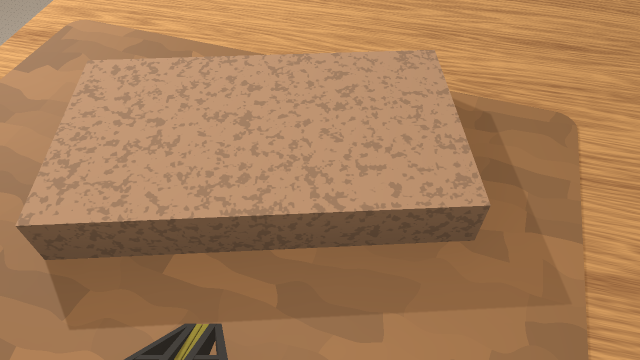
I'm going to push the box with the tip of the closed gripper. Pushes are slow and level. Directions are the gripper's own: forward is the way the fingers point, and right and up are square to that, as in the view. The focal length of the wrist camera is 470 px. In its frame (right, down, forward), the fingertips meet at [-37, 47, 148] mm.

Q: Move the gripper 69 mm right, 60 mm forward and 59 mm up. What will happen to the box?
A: It slides, and turns counterclockwise by about 25° (seen from above).

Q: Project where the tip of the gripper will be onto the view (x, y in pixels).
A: [394, 141]
